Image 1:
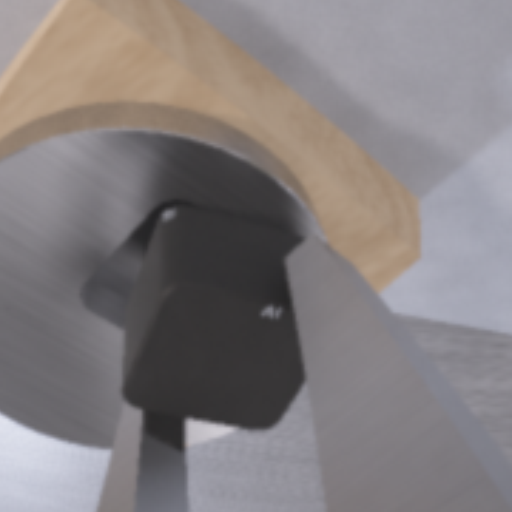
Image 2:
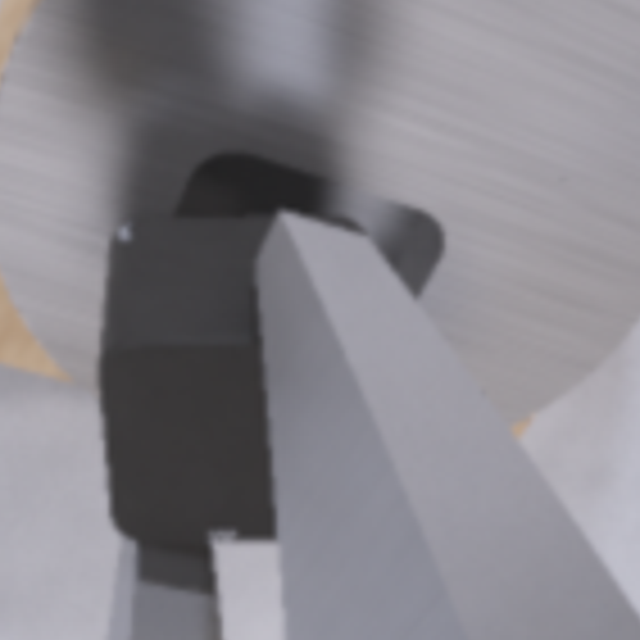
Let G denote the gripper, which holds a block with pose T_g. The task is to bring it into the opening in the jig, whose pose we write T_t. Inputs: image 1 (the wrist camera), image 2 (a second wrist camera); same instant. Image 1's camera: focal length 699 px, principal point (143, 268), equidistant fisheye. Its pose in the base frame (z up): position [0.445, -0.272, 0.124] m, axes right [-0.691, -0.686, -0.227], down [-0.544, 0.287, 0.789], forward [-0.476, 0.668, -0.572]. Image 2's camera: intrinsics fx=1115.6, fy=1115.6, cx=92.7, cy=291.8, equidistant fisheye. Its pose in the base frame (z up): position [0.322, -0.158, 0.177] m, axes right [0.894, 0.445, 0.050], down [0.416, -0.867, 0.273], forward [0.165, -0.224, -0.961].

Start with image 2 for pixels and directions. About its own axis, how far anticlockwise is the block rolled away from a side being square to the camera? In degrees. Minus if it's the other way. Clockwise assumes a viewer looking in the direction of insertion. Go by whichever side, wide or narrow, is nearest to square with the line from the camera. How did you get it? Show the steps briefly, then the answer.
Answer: Across its leading end, its midline runs from (119, 323) to (357, 317)
Square to the camera, that would run from (119, 329) to (357, 311)
So it's rolled about 4° clockwise
=> -4
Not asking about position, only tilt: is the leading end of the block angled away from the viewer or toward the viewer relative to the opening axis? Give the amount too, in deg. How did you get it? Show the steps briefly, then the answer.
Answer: If it were straight, the block would be seen about 37° from end-on
It's seen about 37° from end-on
Its back end leans 37 - 37 = 0°
=> 0°
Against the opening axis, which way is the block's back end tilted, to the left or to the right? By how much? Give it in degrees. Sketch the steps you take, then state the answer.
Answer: Leading end at (238, 320)
20 mm back along its center line: (246, 424)
If it were straight, that would be at (246, 424)
The difference has a component of 0.0 px to the left
At about 8.58 px/mm, that's 0.0 / 8.58 = 0.0 mm
Its back end leans asin(0.0 / 20) = 0° that way
=> 0°
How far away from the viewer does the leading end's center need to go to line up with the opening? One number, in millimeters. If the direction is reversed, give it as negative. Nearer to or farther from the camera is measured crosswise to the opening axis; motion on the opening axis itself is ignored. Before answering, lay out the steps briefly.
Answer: Image 2: leading end at (238, 320), opening at (283, 291)
Image 1: leading end at (217, 282), opening at (184, 289)
Let g be the gap along the axis, d the offset away from image 2's camera, and s the offset to the right in image 2
s ≈ -6.3 mm
In image 2 it looks 2.9 mm out along the axis: 0.59 g + 0.81 d + 0.03 s = 2.9
In image 1 it looks -1.0 mm out along the axis: 0.63 g - 0.75 d - 0.2 s = -1.0
Solving: g = 0.5 mm, d = 3.4 mm
=> -3.4
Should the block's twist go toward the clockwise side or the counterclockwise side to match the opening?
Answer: clockwise
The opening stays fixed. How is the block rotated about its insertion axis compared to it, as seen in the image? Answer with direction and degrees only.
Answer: counterclockwise 21 degrees
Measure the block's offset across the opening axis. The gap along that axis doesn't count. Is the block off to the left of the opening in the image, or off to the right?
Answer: It's off to the left.
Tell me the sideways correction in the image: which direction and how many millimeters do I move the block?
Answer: Right, 6.3 mm
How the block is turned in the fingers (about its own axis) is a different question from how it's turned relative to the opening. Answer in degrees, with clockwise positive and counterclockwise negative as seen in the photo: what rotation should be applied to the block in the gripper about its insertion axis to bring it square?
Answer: +21°
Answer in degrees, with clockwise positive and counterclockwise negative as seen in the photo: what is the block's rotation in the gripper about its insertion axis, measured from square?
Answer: -21°
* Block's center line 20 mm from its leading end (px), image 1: (224, 349)
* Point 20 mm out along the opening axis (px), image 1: (187, 356)
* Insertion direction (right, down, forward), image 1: [0.01, -0.61, 0.80]
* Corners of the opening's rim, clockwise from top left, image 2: (204, 139), (461, 223), (347, 418), (115, 355)
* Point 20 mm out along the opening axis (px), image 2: (297, 393)
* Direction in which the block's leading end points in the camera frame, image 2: [0.06, -0.58, 0.81]
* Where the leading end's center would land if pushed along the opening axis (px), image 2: (238, 317)
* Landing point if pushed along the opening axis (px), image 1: (217, 280)
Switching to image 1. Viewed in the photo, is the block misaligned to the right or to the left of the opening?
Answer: Right
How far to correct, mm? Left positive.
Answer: 7.0 mm
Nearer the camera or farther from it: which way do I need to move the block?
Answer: Farther from it.
